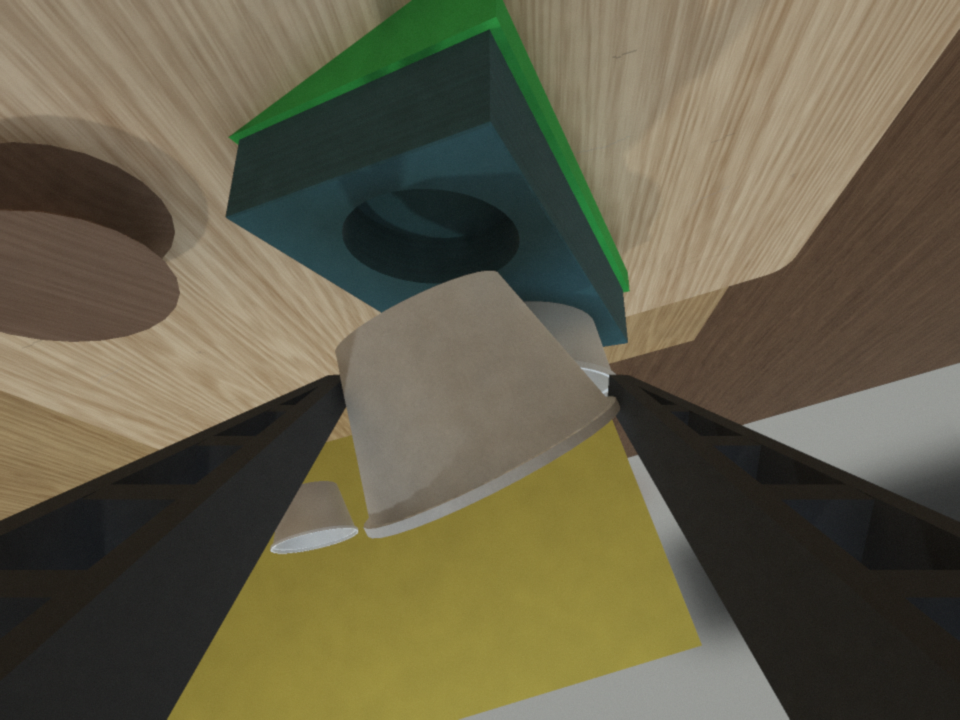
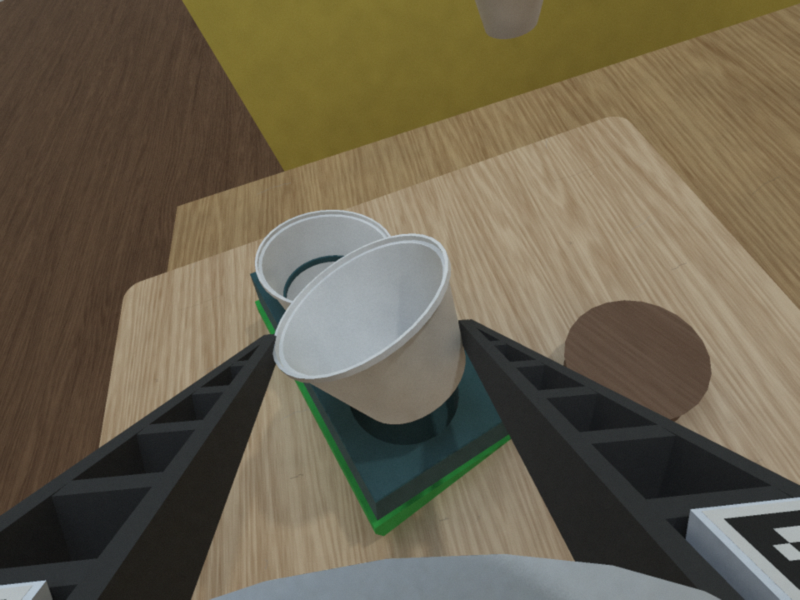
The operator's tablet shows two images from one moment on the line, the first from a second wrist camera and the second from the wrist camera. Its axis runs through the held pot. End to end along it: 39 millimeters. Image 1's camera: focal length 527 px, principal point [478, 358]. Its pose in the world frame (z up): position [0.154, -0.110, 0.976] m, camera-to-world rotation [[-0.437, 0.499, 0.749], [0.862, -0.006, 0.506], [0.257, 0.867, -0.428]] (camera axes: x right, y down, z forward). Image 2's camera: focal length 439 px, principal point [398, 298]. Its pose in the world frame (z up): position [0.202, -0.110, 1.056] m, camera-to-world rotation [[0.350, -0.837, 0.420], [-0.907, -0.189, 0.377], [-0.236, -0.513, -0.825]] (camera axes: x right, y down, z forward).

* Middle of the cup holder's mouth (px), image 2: [403, 391]
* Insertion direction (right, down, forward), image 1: [0.00, -0.95, 0.32]
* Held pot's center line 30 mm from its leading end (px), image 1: [476, 431]
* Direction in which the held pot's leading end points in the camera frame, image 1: [-0.45, -0.89, 0.06]
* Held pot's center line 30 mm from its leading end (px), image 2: [369, 316]
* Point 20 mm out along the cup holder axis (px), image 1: [429, 315]
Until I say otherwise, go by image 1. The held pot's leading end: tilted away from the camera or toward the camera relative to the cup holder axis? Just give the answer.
Toward
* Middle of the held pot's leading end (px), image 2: [411, 373]
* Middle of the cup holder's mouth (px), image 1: [431, 243]
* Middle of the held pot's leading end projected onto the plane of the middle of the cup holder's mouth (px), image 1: [422, 232]
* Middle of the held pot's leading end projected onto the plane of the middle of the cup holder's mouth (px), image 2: [409, 402]
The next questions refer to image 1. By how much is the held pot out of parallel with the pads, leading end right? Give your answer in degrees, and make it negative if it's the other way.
-27
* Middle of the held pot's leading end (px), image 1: [419, 315]
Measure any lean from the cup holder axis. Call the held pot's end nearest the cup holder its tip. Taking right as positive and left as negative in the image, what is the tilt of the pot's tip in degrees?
-28°
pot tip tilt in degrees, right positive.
-28
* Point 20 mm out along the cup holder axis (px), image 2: [404, 364]
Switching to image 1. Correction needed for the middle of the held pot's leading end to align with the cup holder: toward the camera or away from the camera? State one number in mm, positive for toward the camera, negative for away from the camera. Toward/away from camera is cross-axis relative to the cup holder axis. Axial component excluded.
-5.1
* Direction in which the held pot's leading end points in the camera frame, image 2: [0.46, 0.71, 0.54]
